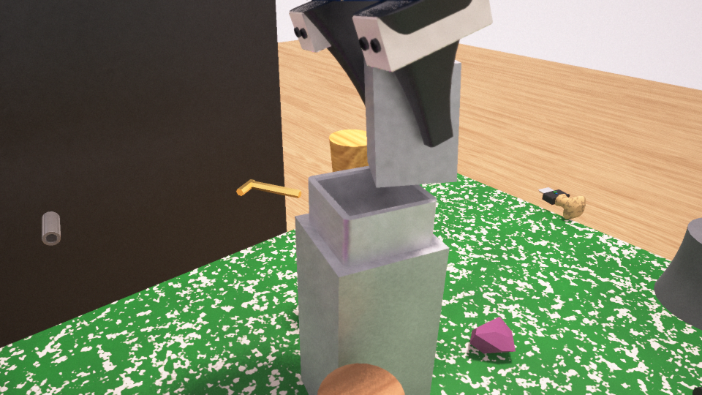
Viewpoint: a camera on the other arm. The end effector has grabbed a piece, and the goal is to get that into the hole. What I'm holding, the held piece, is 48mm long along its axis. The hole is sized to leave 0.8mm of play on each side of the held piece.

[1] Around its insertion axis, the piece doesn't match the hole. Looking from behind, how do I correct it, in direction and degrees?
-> Counter-clockwise by 20°
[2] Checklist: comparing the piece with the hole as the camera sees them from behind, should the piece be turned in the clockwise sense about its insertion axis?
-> No
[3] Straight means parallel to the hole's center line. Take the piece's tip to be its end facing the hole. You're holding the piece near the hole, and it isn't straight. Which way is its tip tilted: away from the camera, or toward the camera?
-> toward
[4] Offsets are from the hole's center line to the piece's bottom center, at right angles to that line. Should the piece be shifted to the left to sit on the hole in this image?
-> Yes
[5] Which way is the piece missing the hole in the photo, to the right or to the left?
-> It's missing it to the right.
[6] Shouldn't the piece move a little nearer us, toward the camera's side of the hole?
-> Yes
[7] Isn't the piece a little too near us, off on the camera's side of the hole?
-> No
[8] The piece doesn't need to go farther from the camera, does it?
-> No, it doesn't.
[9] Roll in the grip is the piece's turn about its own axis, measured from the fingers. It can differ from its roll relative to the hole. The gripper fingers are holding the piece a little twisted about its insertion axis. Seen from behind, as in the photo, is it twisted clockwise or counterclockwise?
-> Clockwise
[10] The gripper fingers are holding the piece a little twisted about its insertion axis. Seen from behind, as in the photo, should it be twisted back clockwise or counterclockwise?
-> Counterclockwise
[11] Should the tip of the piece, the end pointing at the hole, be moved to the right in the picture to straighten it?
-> No
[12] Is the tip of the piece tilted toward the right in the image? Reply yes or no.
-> yes
